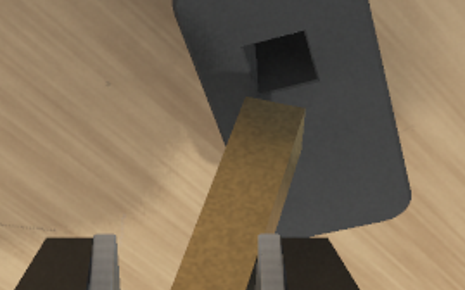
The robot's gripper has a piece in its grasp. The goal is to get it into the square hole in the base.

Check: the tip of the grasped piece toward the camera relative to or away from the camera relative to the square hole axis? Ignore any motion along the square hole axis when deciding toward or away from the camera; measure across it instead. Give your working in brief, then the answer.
Tip at (273, 124), square hole at (280, 64)
Gap along the axis ≈ 6.5 mm
Pushed straight in, it lands at (271, 92)
Its miss has a component of 26.5 px away from the camera
Scale that way ≈ 6.31 px/mm
Offset = 26.5 / 6.31 = 4.2 mm
=> away

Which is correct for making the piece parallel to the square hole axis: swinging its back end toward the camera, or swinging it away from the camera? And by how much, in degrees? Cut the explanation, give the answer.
toward, 3°

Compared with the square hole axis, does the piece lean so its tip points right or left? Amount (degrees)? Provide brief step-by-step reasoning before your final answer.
Tip at (273, 124)
20 mm back along its center line: (230, 245)
If it were straight, that would be at (283, 241)
The difference has a component of 53.4 px left
At about 9.06 px/mm, that's 53.4 / 9.06 = 5.9 mm
Its back end leans asin(5.9 / 20) = 17° that way, so its tip points right
=> right, 17°

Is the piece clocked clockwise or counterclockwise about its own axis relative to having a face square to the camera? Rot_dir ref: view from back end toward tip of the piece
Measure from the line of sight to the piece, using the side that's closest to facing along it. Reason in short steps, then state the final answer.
Across its tip, its midline runs from (244, 118) to (303, 130)
Square to the camera, that would run from (245, 114) to (302, 134)
So it's rolled about 11° counterclockwise
=> counterclockwise

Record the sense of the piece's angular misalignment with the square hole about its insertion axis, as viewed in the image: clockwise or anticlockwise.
clockwise

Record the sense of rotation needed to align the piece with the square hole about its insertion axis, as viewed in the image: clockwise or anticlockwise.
anticlockwise

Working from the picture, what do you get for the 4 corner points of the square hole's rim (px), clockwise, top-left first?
(242, 47), (304, 31), (317, 80), (258, 95)

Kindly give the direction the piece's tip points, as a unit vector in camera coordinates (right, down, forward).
[0.29, -0.74, 0.61]

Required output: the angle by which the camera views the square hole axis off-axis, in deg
37°
